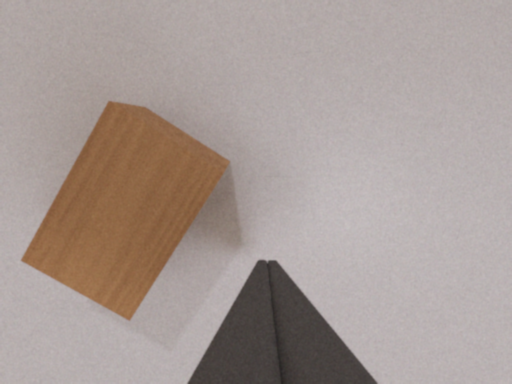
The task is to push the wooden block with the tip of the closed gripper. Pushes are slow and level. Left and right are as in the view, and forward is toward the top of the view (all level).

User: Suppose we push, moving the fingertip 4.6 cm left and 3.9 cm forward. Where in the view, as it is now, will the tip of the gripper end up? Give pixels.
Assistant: [149, 183]

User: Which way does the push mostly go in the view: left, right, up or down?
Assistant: left

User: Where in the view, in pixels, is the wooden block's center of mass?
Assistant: [138, 204]

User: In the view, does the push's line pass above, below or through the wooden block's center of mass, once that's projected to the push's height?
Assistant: Above it

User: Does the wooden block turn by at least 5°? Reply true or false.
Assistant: true

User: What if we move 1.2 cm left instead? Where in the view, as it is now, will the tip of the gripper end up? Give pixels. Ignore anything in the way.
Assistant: [237, 277]

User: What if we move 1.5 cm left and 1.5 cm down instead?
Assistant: [232, 262]

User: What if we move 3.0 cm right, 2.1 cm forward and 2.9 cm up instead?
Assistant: [365, 253]

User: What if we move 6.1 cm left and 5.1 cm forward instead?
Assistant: [109, 154]

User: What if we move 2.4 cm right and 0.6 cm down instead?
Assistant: [321, 270]
